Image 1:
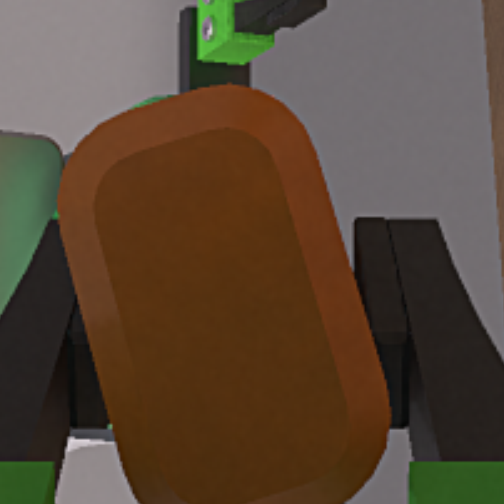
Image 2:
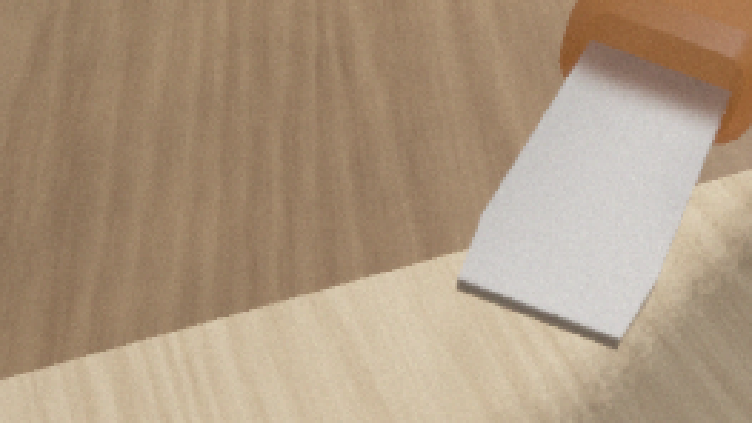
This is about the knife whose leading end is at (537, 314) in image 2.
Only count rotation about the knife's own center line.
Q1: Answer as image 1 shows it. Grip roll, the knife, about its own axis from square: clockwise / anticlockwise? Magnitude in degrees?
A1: Anticlockwise, 17 degrees
